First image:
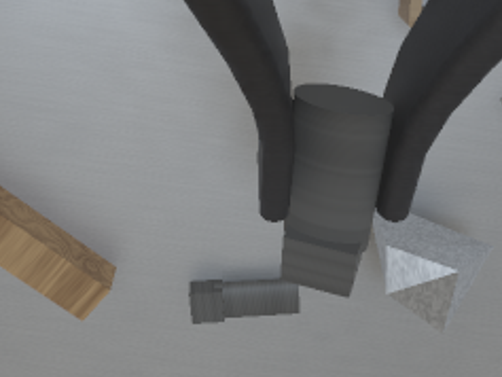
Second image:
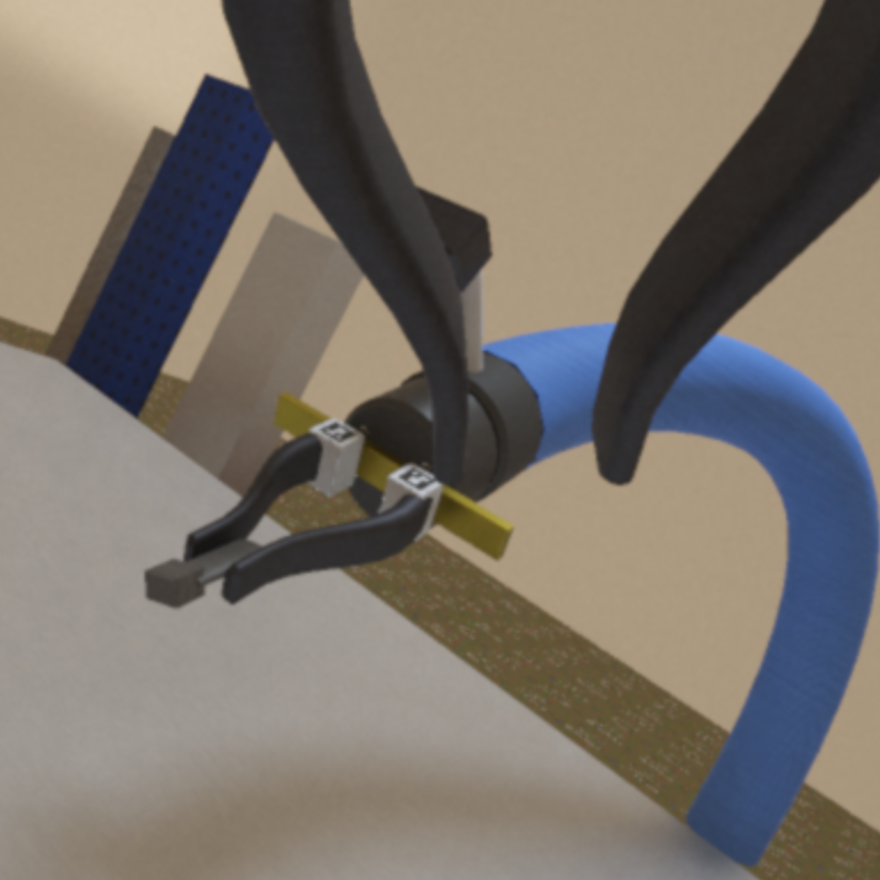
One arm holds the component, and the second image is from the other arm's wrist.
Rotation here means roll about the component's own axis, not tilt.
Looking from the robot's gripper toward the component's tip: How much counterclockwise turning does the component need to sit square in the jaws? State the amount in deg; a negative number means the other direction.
+19
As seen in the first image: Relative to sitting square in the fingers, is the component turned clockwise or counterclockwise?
Clockwise
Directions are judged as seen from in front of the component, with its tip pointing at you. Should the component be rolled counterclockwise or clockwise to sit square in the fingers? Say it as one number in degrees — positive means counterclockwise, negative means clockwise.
-19
